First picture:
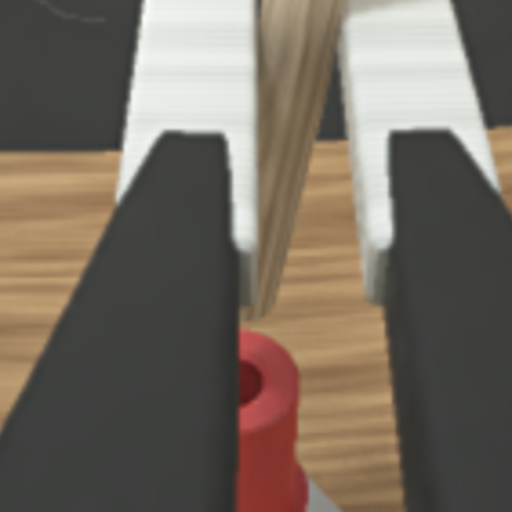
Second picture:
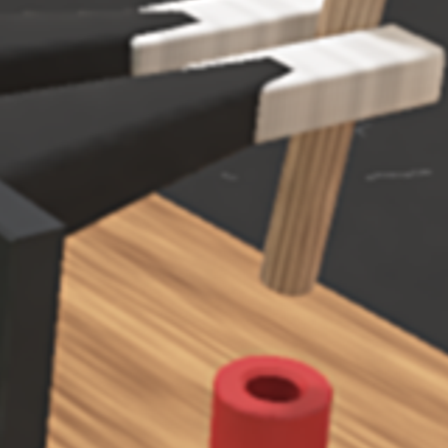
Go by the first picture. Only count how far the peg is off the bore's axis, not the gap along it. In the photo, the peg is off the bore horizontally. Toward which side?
The right side

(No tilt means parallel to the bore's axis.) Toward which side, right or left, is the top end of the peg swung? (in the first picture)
right

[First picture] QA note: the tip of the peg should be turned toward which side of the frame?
Right

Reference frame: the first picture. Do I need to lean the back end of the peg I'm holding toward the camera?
Yes.

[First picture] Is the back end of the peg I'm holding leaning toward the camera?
No.
